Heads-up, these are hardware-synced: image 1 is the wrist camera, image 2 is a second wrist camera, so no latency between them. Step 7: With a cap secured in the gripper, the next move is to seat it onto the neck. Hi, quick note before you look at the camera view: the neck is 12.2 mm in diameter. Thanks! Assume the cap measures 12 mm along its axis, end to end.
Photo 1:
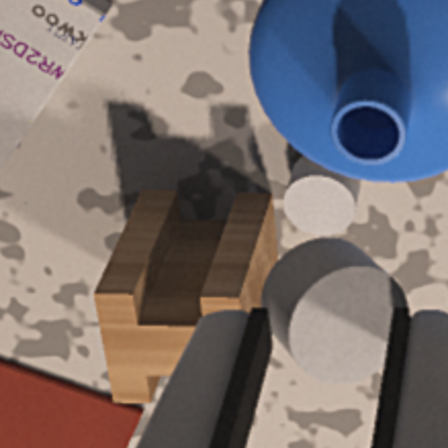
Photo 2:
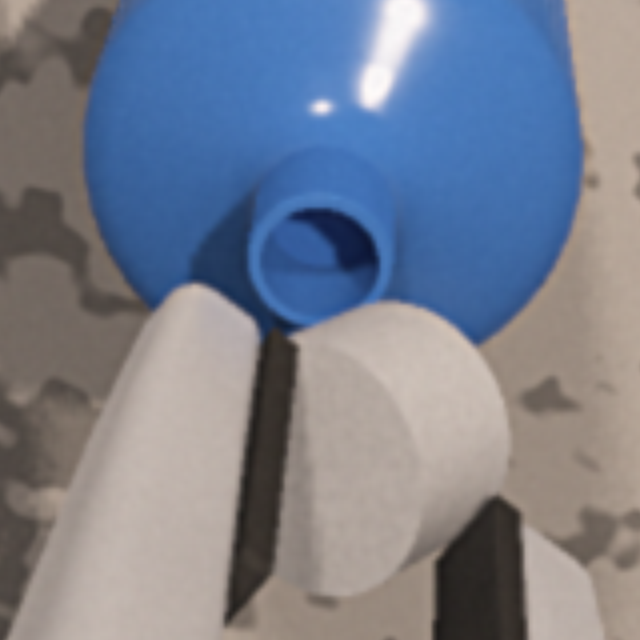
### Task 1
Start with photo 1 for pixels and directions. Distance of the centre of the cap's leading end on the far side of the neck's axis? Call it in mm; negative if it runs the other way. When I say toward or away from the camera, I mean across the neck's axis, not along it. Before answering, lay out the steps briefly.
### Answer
Photo 1: leading end at (318, 293), neck at (368, 133)
Photo 2: leading end at (405, 422), neck at (319, 262)
Let g be the gap along the axis, d the offset away from photo 1's camera, and s the offset to the right in photo 1
s ≈ -1.8 mm
In photo 1 it looks 23.6 mm out along the axis: 0.52 g + 0.85 d + 0.01 s = 23.6
In photo 2 it looks 10.3 mm out along the axis: 0.43 g - 0.6 d - 0.67 s = 10.3
Solving: g = 32.3 mm, d = 8.0 mm
Final answer: 8.0
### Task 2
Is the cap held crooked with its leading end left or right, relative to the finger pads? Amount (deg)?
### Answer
30° left
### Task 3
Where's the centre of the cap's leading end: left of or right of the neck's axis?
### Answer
left
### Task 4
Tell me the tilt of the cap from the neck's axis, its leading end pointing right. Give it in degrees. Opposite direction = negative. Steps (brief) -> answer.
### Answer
Leading end at (318, 293)
10 mm back along its center line: (345, 320)
If it were straight, that would be at (308, 338)
The difference has a component of 32.1 px right
At about 7.48 px/mm, that's 32.1 / 7.48 = 4.3 mm
Its tail end leans asin(4.3 / 10) = 25° that way, so its leading end points left
Final answer: -25
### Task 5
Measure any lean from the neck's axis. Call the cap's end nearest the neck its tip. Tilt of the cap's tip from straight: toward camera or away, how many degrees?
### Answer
Away, 20°
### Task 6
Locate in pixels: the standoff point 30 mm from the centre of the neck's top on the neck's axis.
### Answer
(344, 242)
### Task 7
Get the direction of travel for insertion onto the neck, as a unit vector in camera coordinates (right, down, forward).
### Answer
[0.00, -0.55, 0.83]
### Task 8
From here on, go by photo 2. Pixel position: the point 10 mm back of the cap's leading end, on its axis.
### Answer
(328, 460)
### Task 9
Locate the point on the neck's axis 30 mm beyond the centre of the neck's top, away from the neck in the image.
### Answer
(300, 444)
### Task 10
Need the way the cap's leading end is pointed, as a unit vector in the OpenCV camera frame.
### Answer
[0.57, -0.04, 0.82]
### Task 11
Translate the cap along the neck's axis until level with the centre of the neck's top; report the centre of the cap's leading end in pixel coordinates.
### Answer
(410, 228)
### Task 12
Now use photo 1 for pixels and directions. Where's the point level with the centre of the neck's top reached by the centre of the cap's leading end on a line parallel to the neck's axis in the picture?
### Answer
(347, 172)
